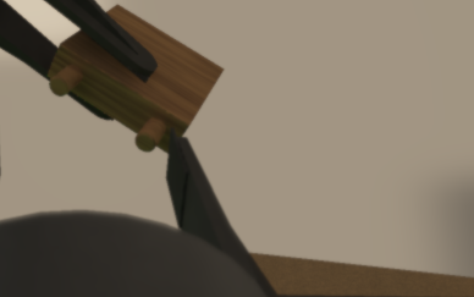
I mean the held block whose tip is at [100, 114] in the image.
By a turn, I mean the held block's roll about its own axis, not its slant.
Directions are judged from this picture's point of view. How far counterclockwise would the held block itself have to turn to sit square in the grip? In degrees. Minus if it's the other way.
-11

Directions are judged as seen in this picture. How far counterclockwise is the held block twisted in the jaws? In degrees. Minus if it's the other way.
11
